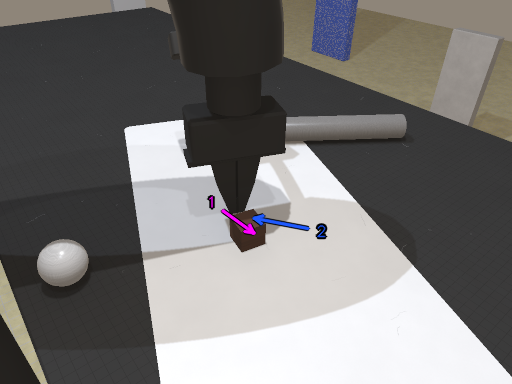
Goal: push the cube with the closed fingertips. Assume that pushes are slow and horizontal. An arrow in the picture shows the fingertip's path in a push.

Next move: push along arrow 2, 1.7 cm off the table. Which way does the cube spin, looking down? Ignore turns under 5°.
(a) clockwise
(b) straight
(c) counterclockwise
c

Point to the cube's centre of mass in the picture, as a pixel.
(247, 230)
